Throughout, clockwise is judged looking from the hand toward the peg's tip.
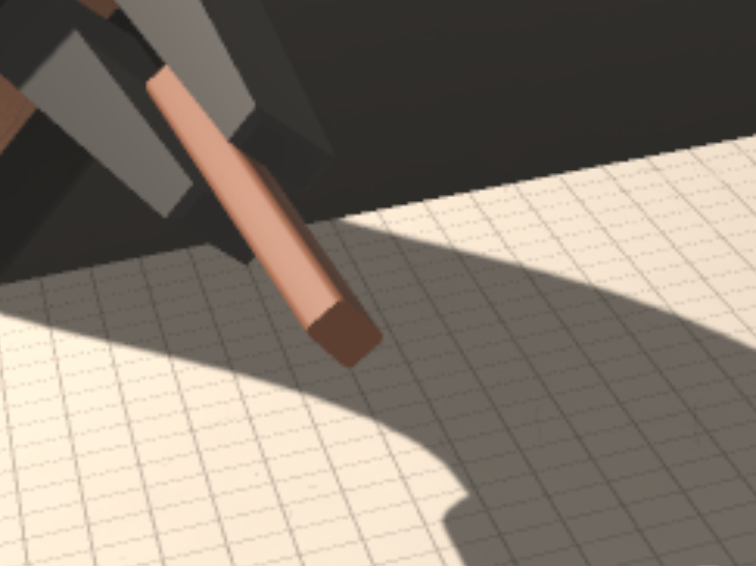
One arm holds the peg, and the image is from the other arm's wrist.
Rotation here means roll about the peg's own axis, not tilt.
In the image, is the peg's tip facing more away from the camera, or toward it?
Toward
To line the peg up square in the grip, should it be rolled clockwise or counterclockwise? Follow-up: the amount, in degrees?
Clockwise, 9.7°
